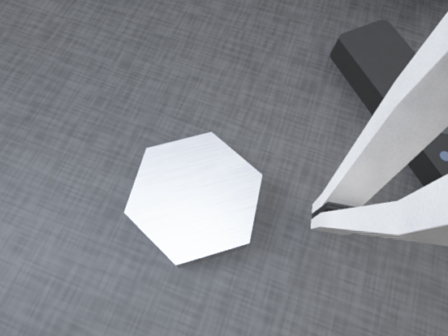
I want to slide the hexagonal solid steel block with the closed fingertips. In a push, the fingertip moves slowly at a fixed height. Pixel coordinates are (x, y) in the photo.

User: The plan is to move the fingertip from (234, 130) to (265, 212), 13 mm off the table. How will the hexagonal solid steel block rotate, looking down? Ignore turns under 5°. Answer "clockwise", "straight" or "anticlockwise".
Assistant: clockwise
